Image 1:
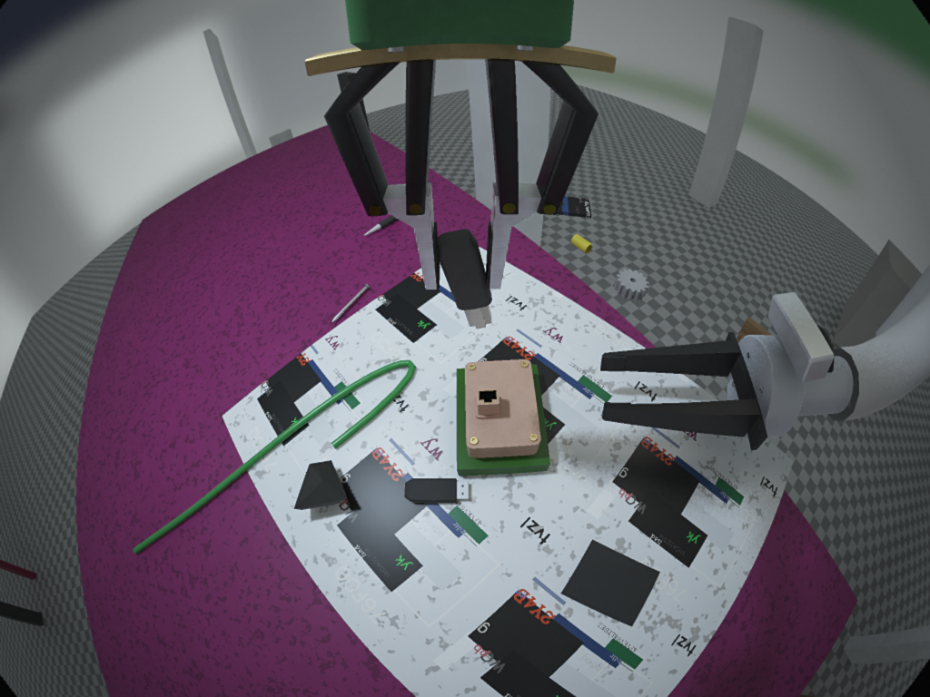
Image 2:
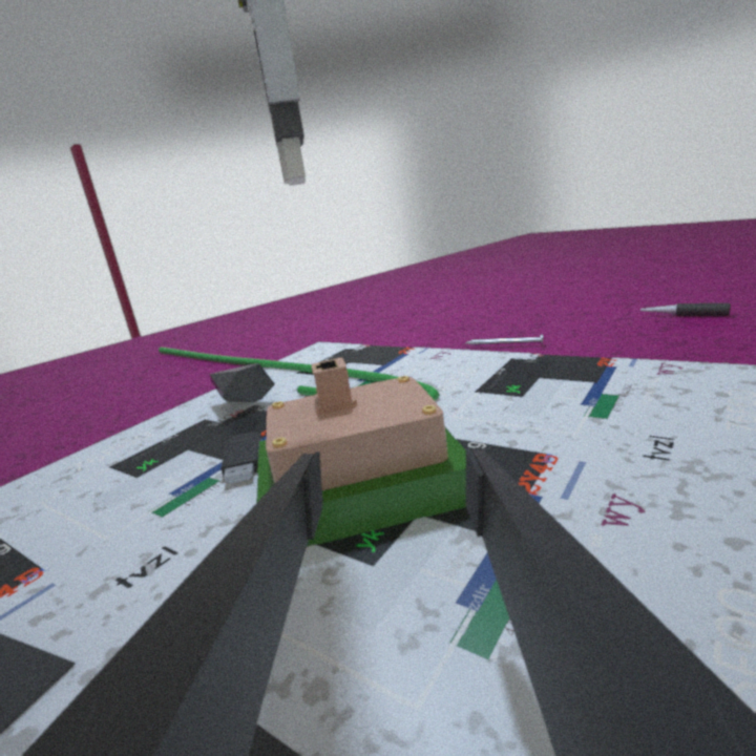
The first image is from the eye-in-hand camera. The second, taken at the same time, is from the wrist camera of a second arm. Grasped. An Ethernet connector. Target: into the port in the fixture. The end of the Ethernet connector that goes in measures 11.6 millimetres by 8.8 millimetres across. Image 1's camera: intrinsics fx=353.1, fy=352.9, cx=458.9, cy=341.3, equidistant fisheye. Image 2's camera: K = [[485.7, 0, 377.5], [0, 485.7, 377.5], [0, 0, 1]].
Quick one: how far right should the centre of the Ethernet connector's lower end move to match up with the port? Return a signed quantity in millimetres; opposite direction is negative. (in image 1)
+2.6
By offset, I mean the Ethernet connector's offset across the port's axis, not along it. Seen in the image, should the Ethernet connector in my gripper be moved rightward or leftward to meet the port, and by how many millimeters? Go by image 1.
Rightward, 2.6 mm
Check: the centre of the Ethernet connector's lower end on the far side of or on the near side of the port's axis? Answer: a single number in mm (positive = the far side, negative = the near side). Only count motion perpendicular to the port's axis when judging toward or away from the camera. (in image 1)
+1.2
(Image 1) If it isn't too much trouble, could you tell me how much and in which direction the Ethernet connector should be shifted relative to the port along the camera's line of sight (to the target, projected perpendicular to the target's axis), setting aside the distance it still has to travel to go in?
1.2 mm toward the camera
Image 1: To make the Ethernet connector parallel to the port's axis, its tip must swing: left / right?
Left
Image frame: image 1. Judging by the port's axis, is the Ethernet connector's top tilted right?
No
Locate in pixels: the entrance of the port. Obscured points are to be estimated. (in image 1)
[487, 395]
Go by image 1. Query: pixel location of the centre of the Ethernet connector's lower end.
[480, 320]
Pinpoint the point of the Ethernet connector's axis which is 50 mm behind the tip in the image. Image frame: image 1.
[456, 244]
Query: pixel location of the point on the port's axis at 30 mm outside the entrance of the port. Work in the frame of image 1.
[487, 372]
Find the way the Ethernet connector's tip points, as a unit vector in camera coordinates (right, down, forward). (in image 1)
[0.25, 0.60, 0.76]
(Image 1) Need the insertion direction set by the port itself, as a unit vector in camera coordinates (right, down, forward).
[0.08, 0.61, 0.79]
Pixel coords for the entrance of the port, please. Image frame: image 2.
[328, 365]
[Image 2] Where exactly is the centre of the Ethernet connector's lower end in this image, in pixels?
[297, 181]
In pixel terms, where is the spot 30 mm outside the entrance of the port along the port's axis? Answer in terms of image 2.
[316, 299]
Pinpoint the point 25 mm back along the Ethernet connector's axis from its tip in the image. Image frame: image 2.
[285, 116]
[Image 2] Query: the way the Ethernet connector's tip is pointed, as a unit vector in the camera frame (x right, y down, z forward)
[0.16, 0.97, 0.16]
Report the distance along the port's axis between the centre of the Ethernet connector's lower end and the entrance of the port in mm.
78.0 mm
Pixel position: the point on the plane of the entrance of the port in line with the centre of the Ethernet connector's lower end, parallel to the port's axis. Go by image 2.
[330, 362]
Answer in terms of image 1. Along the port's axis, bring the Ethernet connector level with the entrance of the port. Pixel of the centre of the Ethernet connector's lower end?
[483, 393]
